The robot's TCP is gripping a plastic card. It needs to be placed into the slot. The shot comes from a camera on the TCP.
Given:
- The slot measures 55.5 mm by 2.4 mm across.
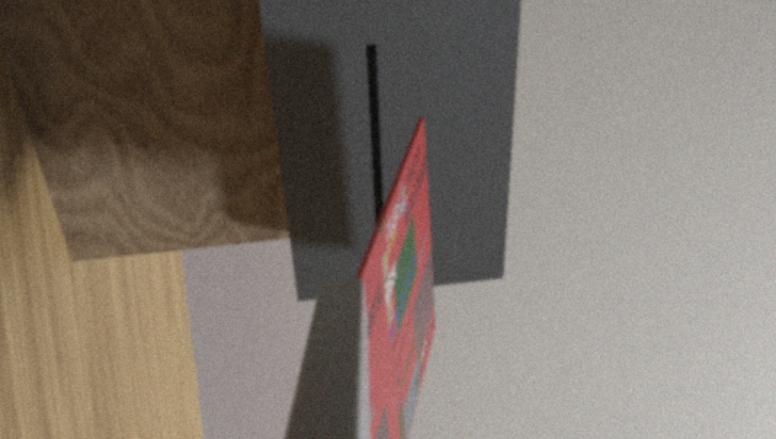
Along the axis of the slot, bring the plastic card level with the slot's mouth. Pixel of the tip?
[408, 169]
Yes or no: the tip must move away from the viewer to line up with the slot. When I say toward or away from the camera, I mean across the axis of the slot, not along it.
no
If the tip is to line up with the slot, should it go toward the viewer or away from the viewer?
toward
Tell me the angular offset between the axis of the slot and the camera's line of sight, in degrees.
28°
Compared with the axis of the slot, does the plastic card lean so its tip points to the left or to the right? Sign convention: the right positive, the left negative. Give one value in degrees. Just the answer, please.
18
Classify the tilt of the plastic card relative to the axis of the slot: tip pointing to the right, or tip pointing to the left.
right
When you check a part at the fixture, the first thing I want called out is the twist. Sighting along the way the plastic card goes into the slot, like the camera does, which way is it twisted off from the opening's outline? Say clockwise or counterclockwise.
counterclockwise
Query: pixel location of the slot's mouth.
[376, 156]
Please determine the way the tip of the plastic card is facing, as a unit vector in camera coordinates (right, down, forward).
[0.22, -0.62, 0.76]
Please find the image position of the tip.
[428, 231]
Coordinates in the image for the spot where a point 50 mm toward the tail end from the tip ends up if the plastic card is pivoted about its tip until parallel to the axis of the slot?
[478, 380]
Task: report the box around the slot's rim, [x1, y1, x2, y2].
[365, 43, 385, 251]
